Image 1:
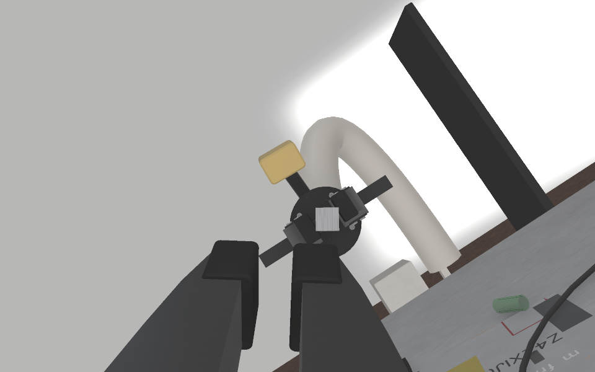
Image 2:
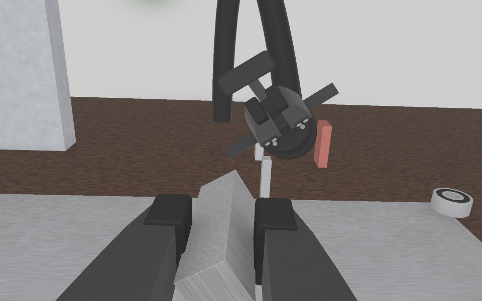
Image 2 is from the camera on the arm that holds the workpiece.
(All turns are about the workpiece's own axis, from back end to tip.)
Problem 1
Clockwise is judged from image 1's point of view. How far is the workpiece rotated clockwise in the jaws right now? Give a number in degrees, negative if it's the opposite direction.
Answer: 32

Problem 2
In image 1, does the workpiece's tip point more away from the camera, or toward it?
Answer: toward

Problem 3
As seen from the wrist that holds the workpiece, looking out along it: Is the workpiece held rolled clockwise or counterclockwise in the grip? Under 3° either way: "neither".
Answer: counterclockwise

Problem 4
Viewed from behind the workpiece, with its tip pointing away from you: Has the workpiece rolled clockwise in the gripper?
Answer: no

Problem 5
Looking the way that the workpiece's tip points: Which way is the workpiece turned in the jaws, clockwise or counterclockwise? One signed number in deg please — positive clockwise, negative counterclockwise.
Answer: -32
